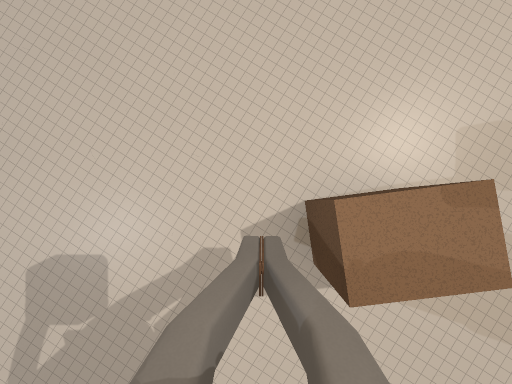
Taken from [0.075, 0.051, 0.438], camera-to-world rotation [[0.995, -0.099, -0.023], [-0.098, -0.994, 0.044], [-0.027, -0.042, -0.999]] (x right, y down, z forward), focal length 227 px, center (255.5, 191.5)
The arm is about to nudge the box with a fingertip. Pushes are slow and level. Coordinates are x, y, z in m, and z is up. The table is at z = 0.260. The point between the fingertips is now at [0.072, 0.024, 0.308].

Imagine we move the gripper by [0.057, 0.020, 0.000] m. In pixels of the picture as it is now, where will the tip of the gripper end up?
[358, 206]

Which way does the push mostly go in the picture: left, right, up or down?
right

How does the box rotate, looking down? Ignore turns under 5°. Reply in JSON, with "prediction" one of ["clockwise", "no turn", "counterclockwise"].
{"prediction": "clockwise"}

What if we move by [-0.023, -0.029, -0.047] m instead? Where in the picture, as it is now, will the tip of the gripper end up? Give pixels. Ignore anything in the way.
[235, 277]
